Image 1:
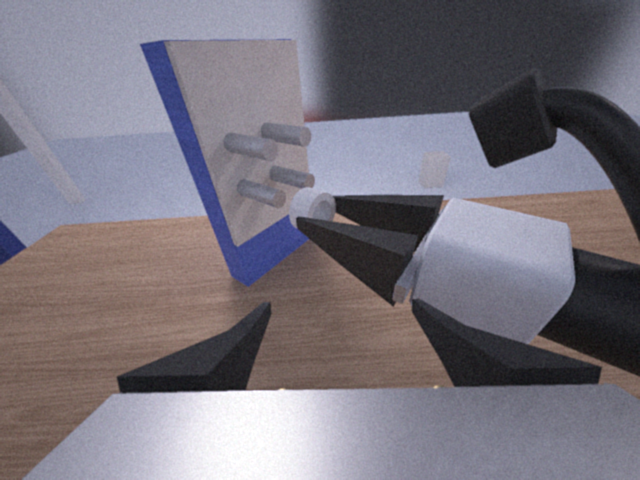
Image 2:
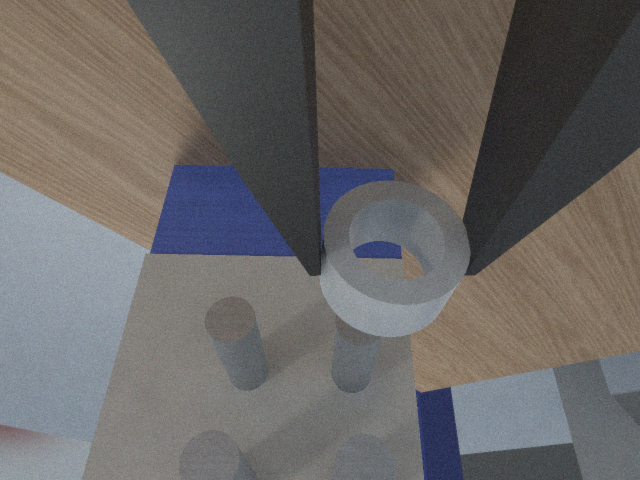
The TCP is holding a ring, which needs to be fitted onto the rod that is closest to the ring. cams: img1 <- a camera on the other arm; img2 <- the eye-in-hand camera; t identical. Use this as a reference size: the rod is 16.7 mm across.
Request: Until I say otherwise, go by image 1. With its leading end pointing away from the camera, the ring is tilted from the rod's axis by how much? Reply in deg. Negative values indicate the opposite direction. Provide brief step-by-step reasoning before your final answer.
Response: Leading end at [304, 208]
10 mm back along its center line: [313, 211]
If it were straight, that would be at [313, 211]
The difference has a component of 0.4 px toward the camera
At about 0.71 px/mm, that's 0.4 / 0.71 = 0.6 mm
Its back end leans asin(0.6 / 10) = 3° that way, so its leading end points away from the camera
=> 3
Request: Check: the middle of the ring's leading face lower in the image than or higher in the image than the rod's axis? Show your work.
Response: Leading end at [304, 208], rod at [279, 199]
Gap along the axis ≈ 32.6 mm
Pushed straight on, it lands at [276, 199]
Its miss has a component of 1.0 px down in the image
Scale that way ≈ 1.12 px/mm
Offset = 1.0 / 1.12 = 0.9 mm
=> lower
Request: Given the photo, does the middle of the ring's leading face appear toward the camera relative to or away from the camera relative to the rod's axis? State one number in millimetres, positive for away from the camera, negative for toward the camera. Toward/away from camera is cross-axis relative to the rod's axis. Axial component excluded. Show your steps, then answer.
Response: Image 1: leading end at [304, 208], rod at [279, 199]
Image 2: leading end at [383, 276], rod at [360, 321]
Let g be the gap along the axis, d the offset away from image 1's camera, and s the offset downward in image 1
s ≈ 0.9 mm
In image 1 it looks 21.1 mm out along the axis: 0.73 g + 0.68 d = 21.1
In image 2 it looks 3.9 mm across the axis (right is positive): -0.9 d + 0.44 s = 3.9
Solving: g = 32.5 mm, d = -3.9 mm
=> -3.9
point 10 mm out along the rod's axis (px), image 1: [287, 202]
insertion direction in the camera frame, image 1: [-0.80, -0.33, 0.50]
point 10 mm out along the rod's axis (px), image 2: [362, 308]
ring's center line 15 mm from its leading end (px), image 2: [393, 246]
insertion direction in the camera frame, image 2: [0.00, 0.57, 0.82]
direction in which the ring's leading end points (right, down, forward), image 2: [-0.05, 0.54, 0.84]
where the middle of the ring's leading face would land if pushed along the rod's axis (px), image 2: [371, 326]
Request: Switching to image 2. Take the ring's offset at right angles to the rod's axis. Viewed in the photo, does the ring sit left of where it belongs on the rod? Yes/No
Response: No
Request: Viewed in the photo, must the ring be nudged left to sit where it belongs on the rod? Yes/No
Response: Yes
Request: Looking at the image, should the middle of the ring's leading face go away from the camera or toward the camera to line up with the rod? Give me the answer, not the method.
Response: away
